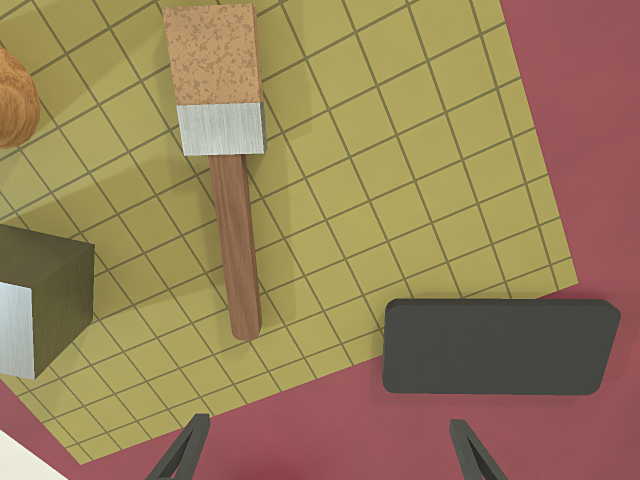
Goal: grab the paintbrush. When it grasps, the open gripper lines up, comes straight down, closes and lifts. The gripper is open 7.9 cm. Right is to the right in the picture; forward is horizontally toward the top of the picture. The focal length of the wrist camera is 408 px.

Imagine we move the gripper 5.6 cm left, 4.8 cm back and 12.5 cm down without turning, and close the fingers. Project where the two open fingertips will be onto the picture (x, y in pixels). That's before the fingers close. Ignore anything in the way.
(185, 326) and (304, 328)

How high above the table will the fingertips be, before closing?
0.6 cm

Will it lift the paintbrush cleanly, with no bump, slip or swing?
Yes

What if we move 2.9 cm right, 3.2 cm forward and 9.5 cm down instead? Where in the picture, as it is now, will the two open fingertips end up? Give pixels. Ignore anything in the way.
(310, 230) and (463, 231)

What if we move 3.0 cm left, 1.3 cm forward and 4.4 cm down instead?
(165, 314) and (353, 317)

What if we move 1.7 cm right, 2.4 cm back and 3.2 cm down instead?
(277, 406) and (464, 410)

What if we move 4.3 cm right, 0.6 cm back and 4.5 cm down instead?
(337, 351) and (520, 354)
